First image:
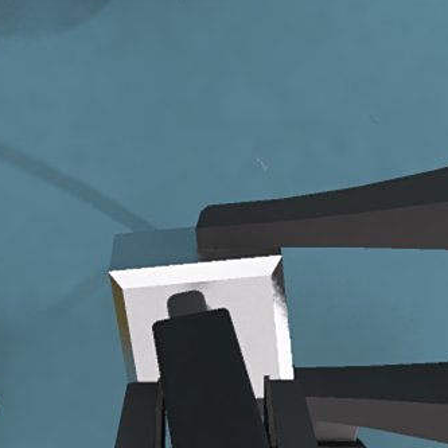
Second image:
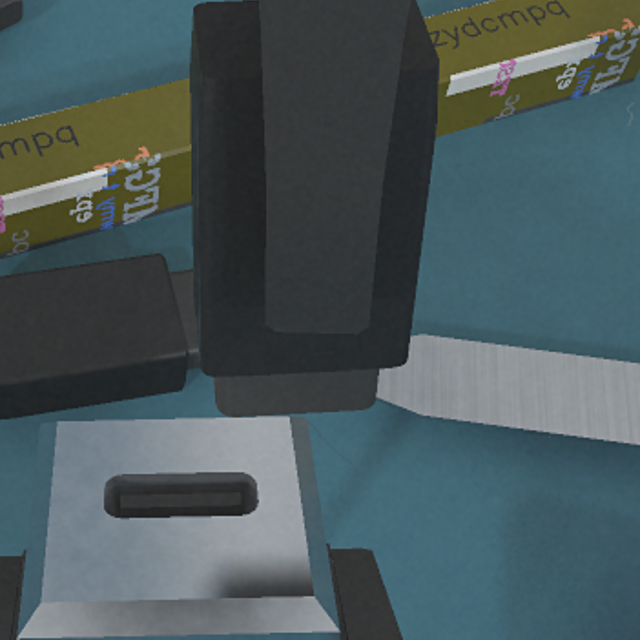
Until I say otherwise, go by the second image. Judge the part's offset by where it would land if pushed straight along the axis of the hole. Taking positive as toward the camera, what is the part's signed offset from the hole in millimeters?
-0.6 mm

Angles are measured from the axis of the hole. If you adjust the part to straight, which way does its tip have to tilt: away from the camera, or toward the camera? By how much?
Toward the camera, 8 degrees

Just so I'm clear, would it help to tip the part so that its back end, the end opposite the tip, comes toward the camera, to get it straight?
No

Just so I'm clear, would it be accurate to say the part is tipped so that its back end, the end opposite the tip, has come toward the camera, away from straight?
Yes

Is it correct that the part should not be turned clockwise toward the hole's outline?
No

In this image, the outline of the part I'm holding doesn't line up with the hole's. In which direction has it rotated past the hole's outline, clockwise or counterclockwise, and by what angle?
Counterclockwise, 2°.

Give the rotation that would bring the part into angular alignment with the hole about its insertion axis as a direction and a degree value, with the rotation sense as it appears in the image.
clockwise 2 deg

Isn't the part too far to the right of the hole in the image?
Yes

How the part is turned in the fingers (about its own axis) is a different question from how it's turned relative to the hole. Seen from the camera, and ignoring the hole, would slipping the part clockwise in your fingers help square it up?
Yes

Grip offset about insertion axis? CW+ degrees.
-7°

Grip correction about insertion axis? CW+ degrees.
+7°
